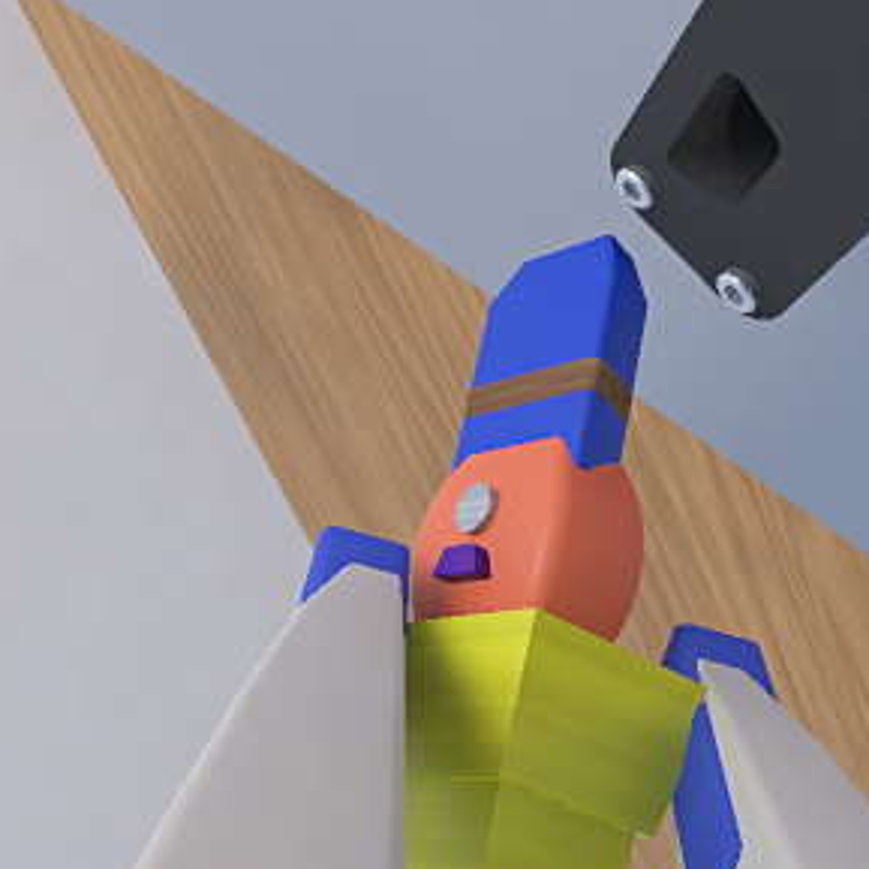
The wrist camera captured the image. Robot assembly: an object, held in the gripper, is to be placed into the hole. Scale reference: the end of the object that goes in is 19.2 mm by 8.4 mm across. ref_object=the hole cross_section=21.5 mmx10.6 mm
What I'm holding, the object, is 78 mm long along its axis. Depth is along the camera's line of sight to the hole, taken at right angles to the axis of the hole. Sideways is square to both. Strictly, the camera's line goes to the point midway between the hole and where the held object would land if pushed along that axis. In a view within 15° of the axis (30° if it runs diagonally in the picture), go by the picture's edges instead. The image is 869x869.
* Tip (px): [584, 261]
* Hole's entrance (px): [725, 147]
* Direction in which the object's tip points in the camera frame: [0.21, -0.85, 0.49]
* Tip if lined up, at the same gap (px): [573, 274]
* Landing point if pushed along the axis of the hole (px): [738, 132]

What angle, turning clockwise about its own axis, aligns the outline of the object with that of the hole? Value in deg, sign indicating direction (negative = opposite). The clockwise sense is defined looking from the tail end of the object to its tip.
-28

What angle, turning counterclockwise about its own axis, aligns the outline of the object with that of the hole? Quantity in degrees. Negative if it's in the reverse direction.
28

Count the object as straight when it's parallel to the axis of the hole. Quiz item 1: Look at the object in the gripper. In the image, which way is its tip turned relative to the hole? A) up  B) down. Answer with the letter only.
A

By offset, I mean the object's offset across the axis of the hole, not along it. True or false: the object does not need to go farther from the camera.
False

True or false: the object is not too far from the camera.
True

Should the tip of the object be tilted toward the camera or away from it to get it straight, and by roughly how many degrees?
Toward the camera, 4°
